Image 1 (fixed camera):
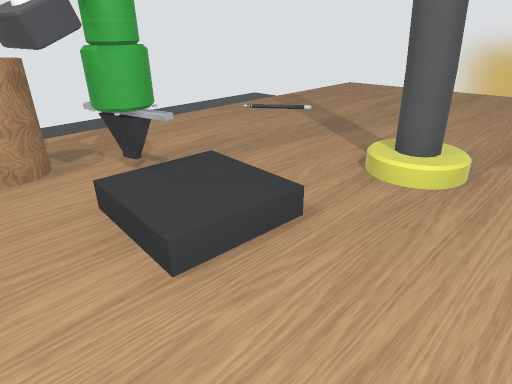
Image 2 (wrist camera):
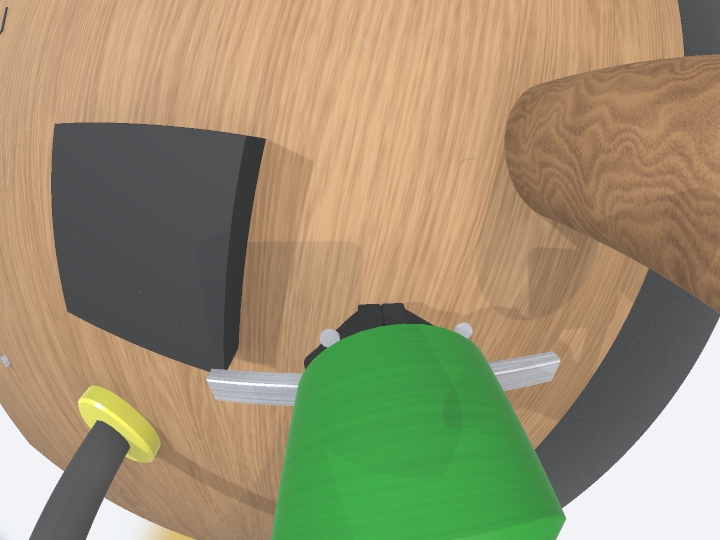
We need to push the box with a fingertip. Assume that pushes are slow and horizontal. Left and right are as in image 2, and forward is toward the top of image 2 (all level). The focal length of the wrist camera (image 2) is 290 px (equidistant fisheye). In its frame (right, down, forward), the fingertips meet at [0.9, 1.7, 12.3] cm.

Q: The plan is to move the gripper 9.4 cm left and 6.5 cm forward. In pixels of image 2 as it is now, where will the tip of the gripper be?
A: [157, 171]

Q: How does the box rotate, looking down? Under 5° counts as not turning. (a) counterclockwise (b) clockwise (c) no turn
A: a
